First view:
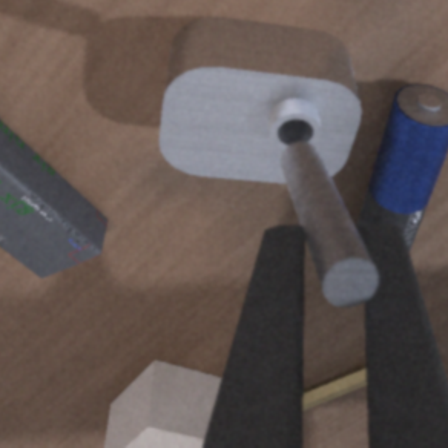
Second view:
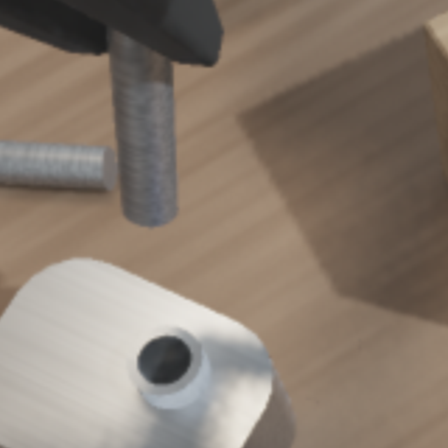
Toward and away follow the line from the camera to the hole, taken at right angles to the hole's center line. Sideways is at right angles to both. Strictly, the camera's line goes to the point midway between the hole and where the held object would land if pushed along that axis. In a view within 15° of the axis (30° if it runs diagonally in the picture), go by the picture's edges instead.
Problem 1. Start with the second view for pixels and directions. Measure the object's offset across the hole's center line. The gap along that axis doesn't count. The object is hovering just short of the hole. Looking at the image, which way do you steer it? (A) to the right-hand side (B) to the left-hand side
B
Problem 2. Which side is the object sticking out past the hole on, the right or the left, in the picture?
right
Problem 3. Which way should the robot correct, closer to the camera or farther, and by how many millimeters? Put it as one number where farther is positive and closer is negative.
-10 mm
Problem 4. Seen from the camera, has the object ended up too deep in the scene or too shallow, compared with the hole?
Too deep
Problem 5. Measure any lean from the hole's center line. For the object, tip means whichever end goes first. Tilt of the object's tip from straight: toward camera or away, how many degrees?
Toward, 10°
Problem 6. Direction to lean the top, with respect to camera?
Toward the camera.
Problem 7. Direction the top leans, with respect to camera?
Away from the camera.
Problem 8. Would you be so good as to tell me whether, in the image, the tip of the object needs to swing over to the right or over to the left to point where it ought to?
It needs to swing 19° over to the right.
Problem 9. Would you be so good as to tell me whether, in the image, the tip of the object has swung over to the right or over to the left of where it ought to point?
It has swung 19° over to the left.
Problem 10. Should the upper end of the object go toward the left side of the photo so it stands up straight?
Yes
